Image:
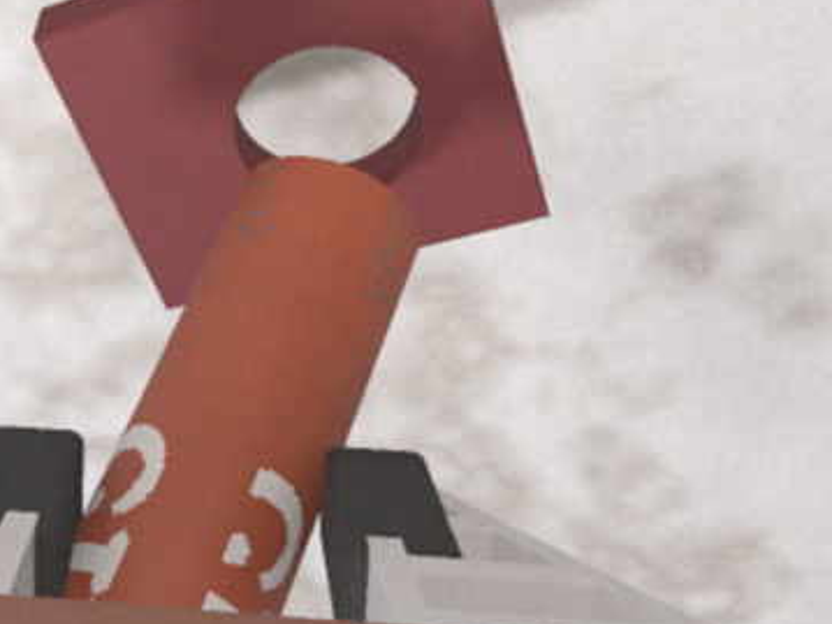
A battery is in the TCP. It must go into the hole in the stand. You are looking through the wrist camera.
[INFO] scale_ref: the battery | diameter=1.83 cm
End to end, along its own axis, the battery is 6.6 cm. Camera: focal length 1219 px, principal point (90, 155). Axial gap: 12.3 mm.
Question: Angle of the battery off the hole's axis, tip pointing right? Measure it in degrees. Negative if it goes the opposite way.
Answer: 23
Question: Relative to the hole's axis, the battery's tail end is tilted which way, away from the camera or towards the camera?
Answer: away
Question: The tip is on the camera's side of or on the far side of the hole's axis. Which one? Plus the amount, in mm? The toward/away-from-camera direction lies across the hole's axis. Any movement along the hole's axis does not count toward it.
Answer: far side, 2.1 mm
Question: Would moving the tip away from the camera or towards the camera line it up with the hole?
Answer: towards
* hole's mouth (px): (327, 128)
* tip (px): (331, 213)
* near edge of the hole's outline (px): (319, 47)
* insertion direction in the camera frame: [0.10, -0.56, 0.82]
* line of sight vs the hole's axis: 33°
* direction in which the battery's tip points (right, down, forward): [0.43, -0.74, 0.52]
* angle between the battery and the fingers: 47°
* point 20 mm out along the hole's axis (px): (339, 244)
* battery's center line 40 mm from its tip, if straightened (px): (363, 541)
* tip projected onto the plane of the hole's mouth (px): (325, 145)
